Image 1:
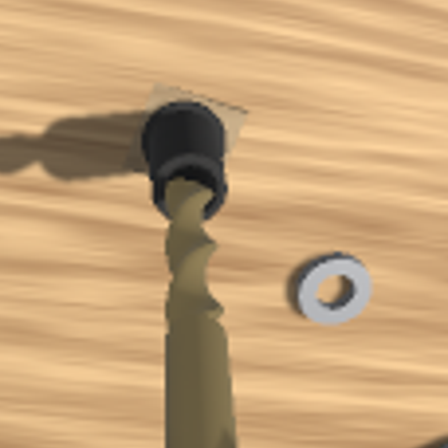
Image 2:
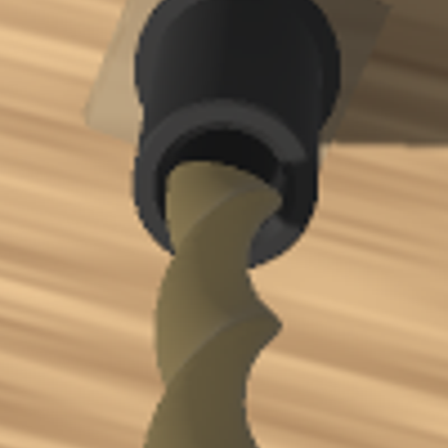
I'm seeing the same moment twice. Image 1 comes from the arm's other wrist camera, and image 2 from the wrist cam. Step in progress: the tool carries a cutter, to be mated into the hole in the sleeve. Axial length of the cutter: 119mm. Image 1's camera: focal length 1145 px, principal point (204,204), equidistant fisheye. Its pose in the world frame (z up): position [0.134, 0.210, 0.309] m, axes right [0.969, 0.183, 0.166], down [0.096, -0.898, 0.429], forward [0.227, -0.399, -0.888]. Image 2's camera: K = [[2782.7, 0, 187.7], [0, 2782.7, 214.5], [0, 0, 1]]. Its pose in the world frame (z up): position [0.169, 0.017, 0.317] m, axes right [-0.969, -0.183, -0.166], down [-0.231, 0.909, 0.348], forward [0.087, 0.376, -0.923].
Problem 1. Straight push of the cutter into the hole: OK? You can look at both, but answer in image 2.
Yes. It's lined up and straight, so slide it straight in.
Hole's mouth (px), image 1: (189,190)
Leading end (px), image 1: (189,190)
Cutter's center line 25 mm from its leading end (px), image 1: (191,237)
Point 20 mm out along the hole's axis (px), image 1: (193,227)
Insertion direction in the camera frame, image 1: [-0.05, -0.39, 0.92]
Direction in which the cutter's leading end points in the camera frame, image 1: [-0.03, -0.40, 0.92]
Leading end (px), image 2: (224,189)
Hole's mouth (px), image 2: (224,188)
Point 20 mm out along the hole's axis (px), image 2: (215,278)
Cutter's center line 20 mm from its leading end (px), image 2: (220,279)
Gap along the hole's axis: 0 mm
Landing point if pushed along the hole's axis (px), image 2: (225,188)
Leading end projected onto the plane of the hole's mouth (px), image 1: (189,190)

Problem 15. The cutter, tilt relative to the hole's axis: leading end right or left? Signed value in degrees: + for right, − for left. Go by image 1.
1
